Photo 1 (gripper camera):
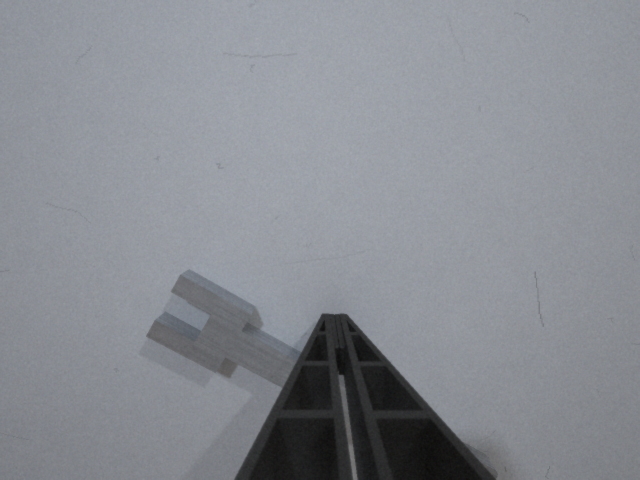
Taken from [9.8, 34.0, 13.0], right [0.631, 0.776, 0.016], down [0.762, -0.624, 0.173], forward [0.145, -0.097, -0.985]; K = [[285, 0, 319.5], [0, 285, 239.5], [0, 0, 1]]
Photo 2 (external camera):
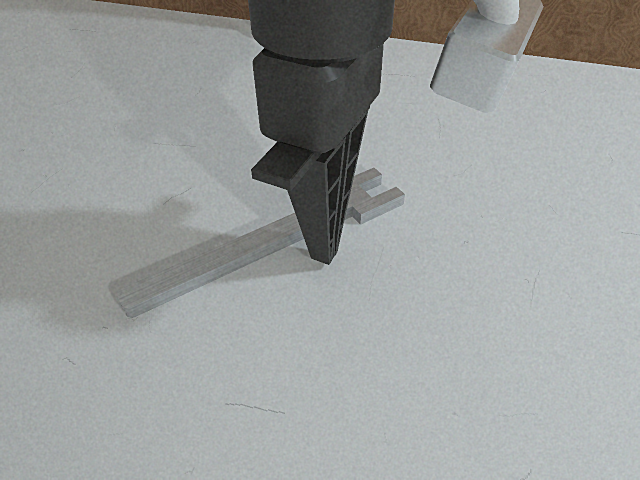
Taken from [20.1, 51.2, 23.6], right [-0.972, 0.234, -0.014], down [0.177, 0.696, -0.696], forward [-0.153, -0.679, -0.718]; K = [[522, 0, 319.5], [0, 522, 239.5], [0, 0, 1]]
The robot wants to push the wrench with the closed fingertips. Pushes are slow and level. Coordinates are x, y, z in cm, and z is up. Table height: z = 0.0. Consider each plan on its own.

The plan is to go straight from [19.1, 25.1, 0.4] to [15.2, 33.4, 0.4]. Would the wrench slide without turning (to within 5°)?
No

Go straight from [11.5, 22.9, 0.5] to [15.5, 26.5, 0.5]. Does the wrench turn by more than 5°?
No.

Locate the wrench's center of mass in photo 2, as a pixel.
[281, 233]
